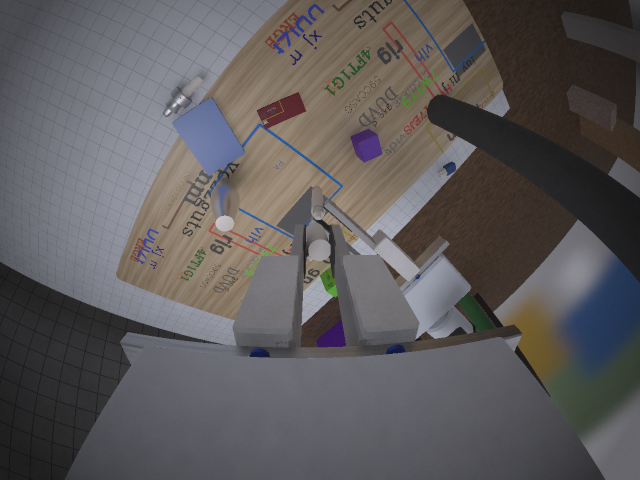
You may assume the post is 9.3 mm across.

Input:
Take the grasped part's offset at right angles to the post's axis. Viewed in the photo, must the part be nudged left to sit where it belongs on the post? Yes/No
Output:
No

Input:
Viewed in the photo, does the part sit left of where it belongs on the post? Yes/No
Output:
Yes

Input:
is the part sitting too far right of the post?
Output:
no

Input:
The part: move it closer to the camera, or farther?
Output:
Closer

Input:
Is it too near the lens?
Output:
No

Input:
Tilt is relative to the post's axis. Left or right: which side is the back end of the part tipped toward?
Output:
Right
